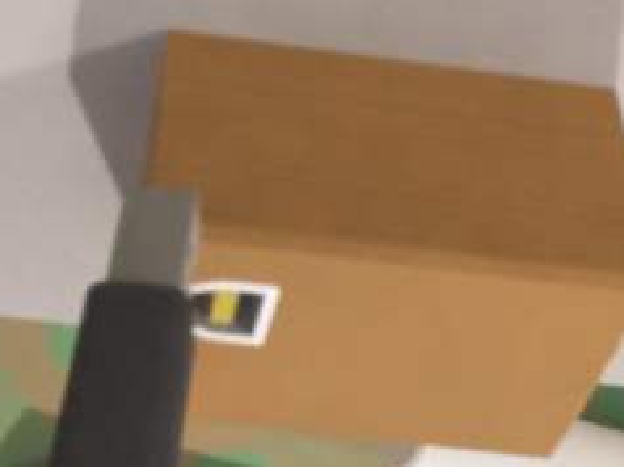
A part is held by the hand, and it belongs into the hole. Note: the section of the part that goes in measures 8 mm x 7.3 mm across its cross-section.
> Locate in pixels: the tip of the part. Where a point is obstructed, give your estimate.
(162, 209)
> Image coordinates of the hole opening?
(224, 311)
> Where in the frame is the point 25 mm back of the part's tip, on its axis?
(118, 448)
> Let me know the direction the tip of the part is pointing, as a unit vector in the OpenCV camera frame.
[0.11, -0.68, 0.72]
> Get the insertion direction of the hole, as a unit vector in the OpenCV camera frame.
[0.02, -0.66, 0.75]
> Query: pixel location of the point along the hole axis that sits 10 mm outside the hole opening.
(221, 395)
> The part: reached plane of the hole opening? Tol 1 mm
Yes
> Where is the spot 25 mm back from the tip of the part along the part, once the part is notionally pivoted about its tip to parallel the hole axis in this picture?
(143, 443)
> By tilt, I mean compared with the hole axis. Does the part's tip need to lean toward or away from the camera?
It needs to lean away from the camera.
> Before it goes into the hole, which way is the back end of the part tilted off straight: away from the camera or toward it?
The back end is tilted 3° away from the camera.
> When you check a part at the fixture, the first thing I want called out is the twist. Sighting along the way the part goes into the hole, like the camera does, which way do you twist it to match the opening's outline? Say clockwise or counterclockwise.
clockwise
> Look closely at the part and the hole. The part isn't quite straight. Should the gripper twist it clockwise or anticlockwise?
clockwise
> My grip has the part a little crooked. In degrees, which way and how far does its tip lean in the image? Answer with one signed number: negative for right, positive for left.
-5°
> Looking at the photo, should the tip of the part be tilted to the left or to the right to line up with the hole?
To the left.
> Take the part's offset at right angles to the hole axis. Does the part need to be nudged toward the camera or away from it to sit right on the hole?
Away from it
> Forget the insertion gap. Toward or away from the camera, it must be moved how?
Away from the camera
